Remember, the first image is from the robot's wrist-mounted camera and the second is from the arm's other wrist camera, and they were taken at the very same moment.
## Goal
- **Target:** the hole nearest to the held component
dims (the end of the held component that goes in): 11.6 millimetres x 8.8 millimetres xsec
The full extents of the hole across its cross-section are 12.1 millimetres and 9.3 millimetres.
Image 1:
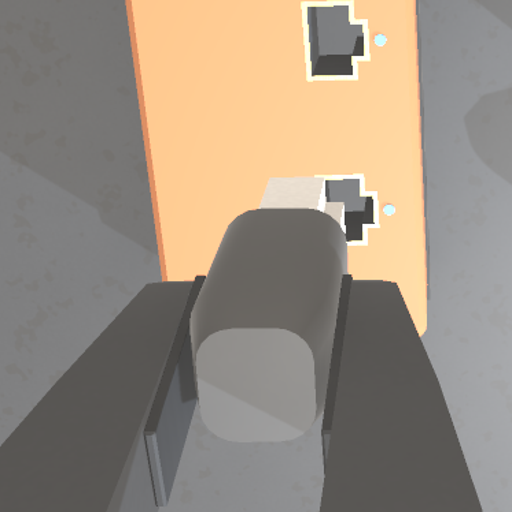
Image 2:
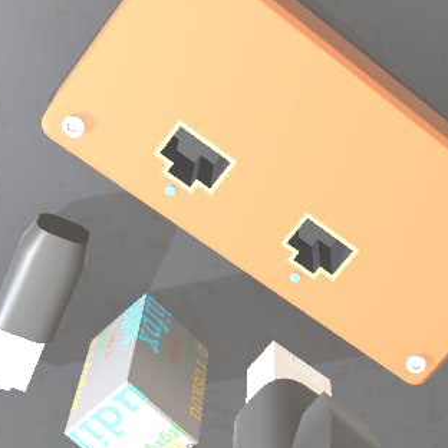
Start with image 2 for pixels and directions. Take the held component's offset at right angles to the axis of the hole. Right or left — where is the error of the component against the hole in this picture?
Left

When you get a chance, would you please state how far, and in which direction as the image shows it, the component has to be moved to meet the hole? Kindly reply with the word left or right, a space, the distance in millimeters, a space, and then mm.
right 7 mm

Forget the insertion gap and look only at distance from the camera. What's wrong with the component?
Too close to the camera.

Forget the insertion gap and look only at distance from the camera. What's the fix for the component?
Move it away from the camera.

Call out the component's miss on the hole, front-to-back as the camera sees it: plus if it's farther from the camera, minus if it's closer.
-4 mm
